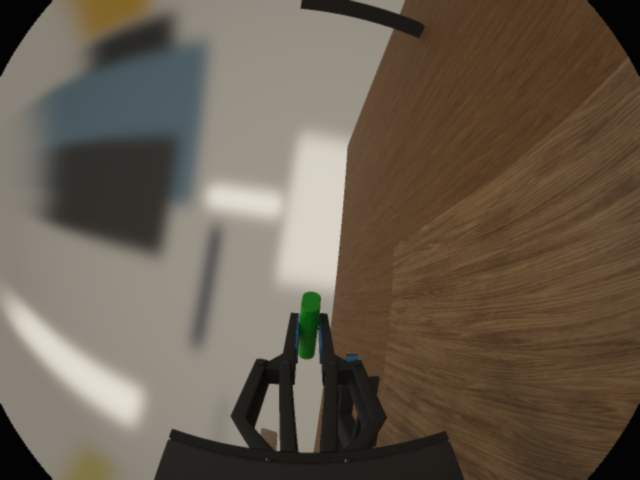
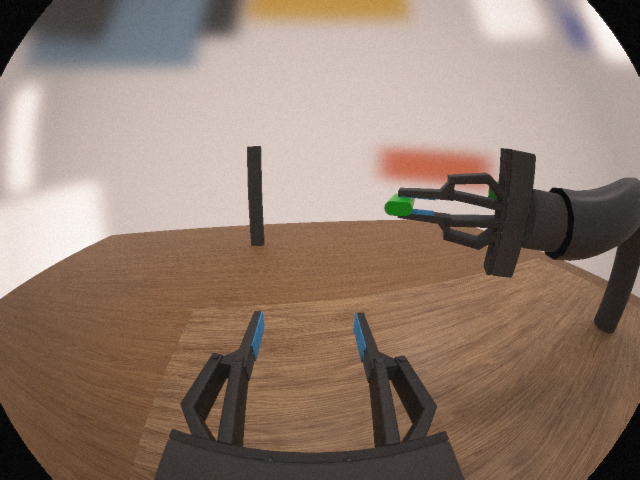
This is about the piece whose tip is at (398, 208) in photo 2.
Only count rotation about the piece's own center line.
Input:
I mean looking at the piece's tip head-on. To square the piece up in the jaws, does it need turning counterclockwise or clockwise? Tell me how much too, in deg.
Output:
3° clockwise
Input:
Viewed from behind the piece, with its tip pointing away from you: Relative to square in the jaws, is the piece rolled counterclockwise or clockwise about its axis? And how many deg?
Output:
3° clockwise
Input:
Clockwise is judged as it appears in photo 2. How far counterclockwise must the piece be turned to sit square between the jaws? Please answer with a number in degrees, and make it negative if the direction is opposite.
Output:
-3
